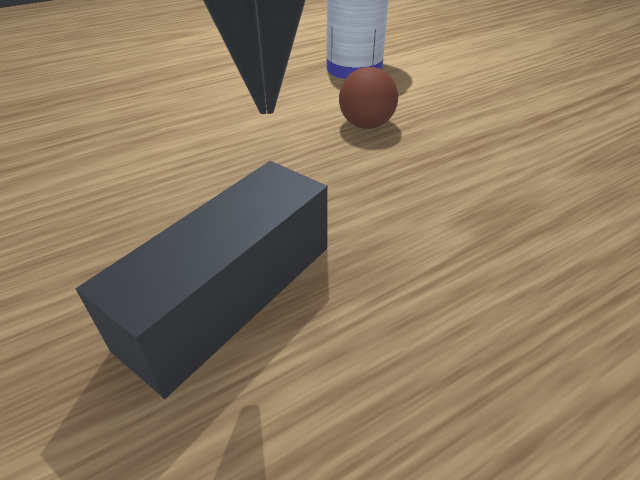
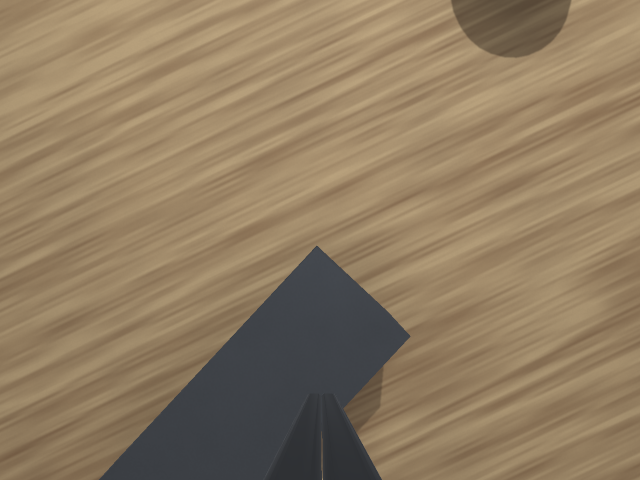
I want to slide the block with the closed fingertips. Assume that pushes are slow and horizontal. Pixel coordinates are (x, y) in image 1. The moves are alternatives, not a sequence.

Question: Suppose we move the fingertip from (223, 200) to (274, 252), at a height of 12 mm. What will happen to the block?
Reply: It slides, and turns clockwise by about 35° (seen from above).

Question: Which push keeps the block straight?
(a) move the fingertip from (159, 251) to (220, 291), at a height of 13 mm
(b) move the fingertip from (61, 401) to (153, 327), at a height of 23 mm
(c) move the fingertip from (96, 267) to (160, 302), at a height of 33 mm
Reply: (b)

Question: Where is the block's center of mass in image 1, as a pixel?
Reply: (223, 265)
